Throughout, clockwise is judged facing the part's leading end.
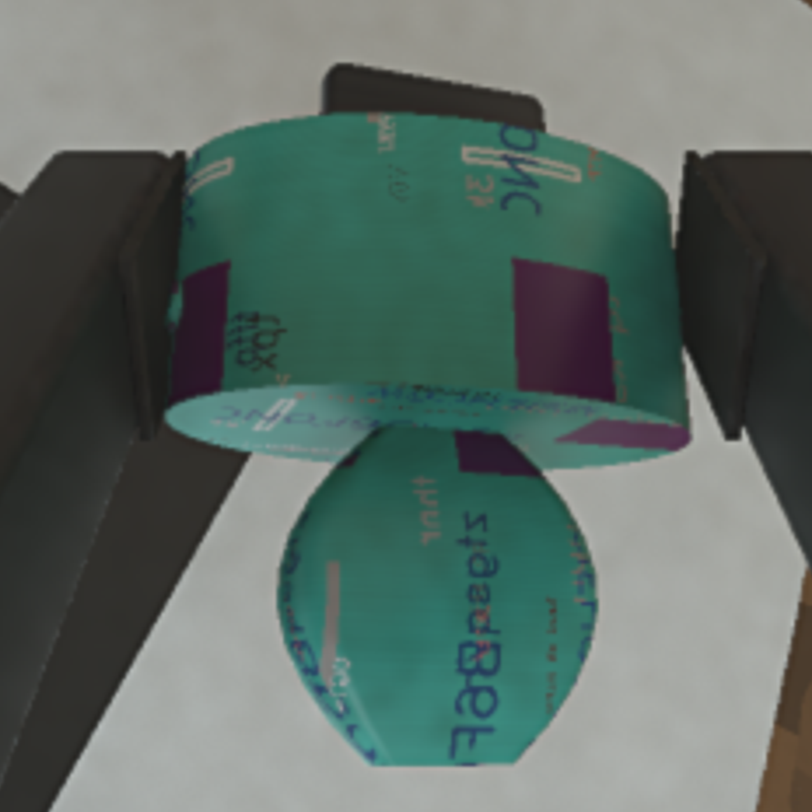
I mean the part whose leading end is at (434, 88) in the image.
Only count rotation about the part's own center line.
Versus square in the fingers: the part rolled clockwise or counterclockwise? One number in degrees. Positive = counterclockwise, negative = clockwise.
19.0
